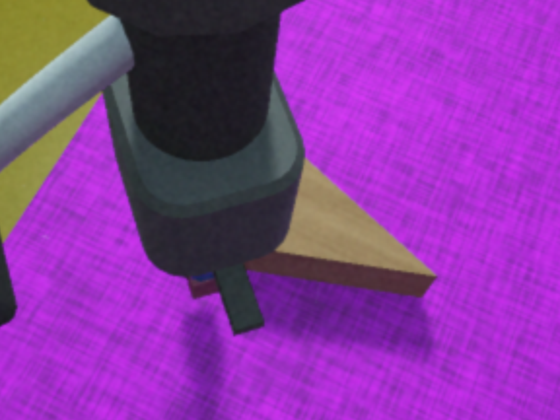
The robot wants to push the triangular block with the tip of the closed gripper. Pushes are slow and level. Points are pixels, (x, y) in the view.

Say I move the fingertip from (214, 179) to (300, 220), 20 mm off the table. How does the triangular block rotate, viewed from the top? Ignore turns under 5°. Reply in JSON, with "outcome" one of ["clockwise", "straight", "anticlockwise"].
{"outcome": "straight"}

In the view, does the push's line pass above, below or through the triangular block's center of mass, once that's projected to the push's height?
Through it

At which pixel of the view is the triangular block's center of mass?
(316, 233)

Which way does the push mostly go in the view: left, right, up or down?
right
